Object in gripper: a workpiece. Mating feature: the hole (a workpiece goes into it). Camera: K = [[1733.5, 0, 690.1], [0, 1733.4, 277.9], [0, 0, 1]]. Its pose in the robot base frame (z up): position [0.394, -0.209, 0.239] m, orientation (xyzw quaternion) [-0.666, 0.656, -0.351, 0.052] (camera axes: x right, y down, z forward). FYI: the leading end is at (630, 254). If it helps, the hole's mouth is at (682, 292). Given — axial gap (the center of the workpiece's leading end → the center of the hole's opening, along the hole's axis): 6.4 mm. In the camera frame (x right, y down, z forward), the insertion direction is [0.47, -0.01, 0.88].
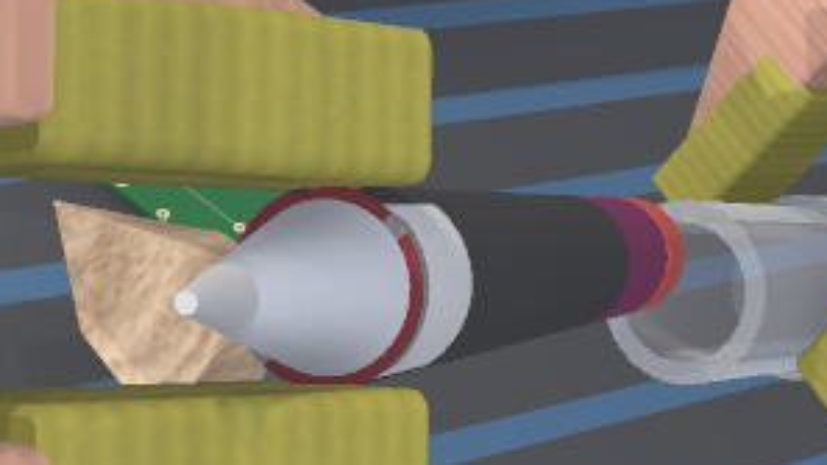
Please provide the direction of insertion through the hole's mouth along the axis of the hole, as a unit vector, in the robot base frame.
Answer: [0.43, -0.77, -0.46]

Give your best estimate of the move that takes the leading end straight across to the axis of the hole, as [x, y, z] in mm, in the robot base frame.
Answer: [-4.6, -2.4, -0.2]

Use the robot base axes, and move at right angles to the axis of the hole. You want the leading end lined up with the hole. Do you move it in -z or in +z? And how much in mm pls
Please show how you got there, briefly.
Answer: Move down in the image ≈ 4.3 mm, along [-0.84, -0.15, -0.52]
Move away from the camera ≈ -2.9 mm, along [0.33, 0.61, -0.71]
z: 4.3 × -0.52 + -2.9 × -0.71 = -0.2 mm
=> -z, 0.2 mm

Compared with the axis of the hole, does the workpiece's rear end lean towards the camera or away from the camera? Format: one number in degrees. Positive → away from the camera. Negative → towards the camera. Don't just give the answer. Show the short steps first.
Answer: If it were straight, the workpiece would be seen about 30° from end-on
It's seen about 12° from end-on
Its rear end leans 30 - 12 = 18° towards the camera, so its leading end points away from the camera
=> -18

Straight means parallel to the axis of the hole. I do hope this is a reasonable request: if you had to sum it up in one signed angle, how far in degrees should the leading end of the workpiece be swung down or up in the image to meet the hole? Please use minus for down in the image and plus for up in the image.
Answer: -2°

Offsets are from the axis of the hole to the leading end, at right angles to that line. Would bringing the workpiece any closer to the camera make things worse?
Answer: No

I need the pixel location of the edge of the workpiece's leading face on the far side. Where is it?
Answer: (584, 256)

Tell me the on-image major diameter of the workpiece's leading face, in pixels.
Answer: 95 px

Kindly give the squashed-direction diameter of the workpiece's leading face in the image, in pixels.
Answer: 92 px

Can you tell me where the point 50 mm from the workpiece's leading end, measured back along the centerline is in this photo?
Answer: (500, 268)

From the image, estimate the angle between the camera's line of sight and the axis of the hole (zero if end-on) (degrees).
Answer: 29°

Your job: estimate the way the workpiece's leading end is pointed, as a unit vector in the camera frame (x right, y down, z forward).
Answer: [0.18, -0.04, 0.98]

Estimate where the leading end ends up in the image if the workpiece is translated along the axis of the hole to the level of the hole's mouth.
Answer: (658, 254)

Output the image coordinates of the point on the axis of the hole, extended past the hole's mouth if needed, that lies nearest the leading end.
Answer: (654, 293)

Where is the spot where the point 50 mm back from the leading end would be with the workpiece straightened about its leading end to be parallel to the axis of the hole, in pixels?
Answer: (330, 255)
